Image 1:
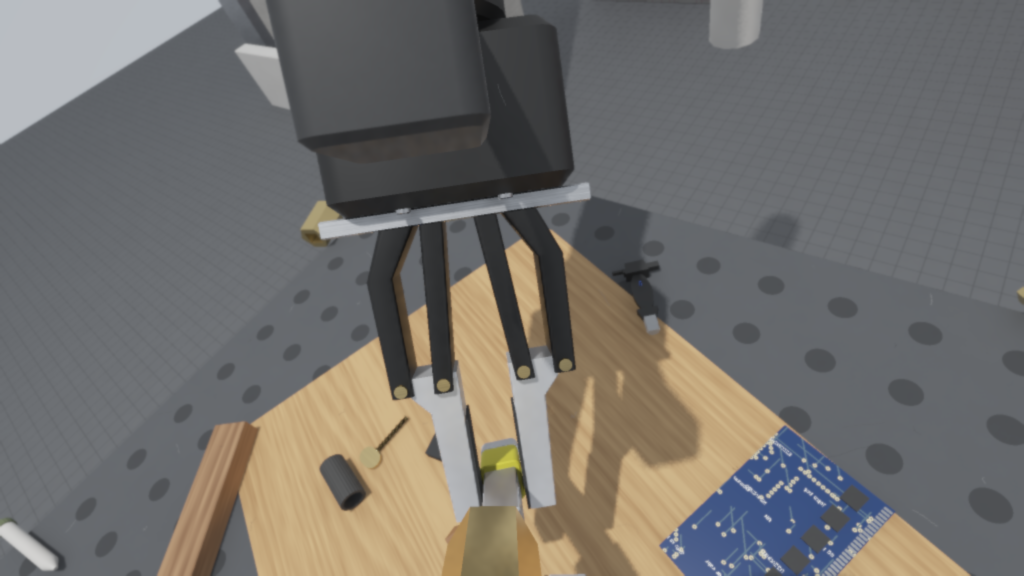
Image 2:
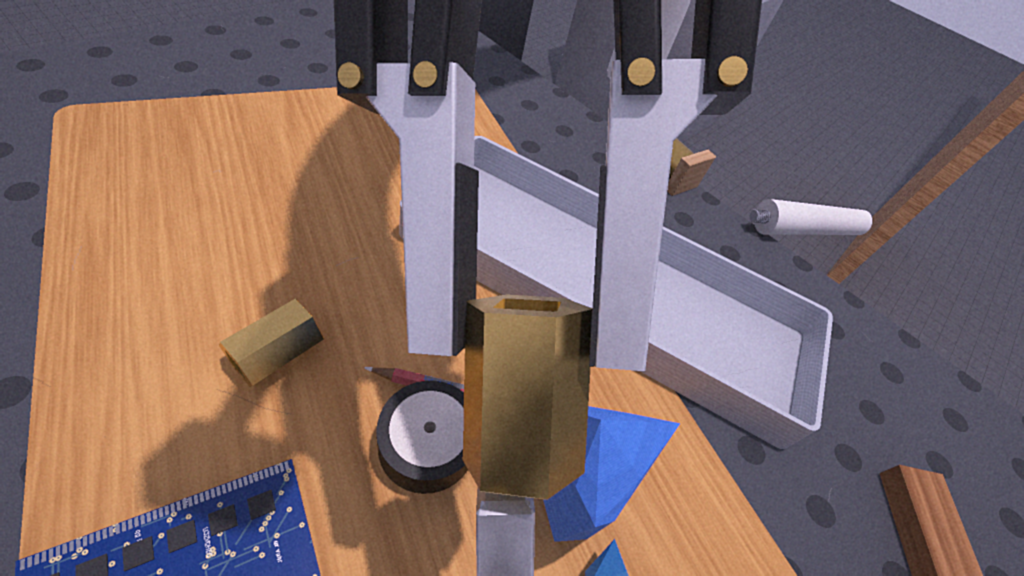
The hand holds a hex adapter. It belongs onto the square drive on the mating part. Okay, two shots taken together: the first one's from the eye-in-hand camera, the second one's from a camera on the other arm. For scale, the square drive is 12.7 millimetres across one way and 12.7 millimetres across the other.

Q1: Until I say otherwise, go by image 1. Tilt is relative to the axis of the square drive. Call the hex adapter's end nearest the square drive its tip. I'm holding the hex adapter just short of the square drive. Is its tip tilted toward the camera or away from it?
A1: Toward the camera.
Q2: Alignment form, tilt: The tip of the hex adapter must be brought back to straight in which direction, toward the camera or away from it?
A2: The tip must be brought back 3° away from the camera.
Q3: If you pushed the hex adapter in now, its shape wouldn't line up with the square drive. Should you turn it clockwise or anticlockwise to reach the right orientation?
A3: Turn it anticlockwise.
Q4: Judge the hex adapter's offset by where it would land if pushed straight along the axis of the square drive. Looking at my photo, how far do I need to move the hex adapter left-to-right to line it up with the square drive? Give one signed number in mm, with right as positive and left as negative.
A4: +4 mm
